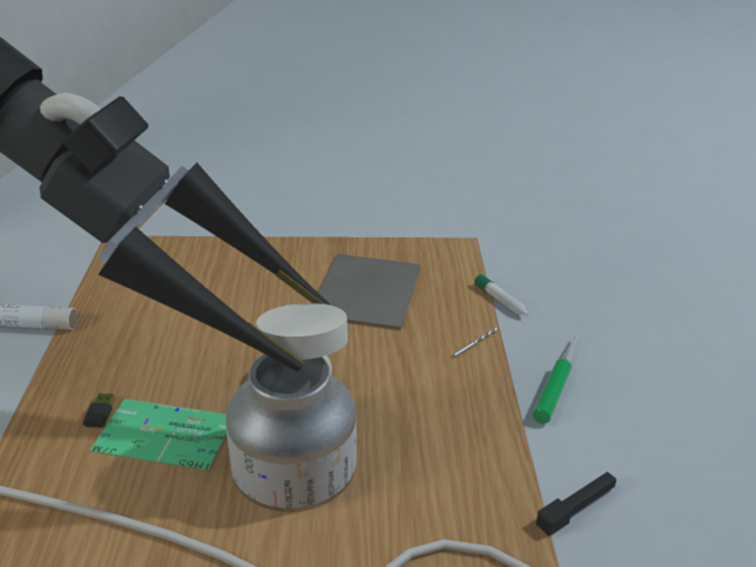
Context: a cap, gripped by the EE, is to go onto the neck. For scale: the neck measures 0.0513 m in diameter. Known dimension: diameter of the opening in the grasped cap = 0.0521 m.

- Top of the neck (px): [289, 371]
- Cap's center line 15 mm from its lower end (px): [301, 319]
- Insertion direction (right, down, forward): [-0.02, 0.83, 0.55]
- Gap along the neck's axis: 13.2 mm
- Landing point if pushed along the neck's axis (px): [303, 357]
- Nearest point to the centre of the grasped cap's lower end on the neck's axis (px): [288, 355]

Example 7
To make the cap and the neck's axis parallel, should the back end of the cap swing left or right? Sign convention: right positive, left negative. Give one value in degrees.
1

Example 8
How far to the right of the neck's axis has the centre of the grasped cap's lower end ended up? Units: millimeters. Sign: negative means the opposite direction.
9.5

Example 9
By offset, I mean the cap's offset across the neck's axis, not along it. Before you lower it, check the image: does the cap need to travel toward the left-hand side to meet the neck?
Yes

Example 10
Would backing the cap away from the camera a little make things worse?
Yes

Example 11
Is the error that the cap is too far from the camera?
Yes

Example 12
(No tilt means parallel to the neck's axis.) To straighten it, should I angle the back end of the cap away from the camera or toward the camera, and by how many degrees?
Toward the camera, 15 degrees

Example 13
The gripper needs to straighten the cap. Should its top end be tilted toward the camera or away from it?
toward
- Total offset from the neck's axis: 16.1 mm
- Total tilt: 15 degrees
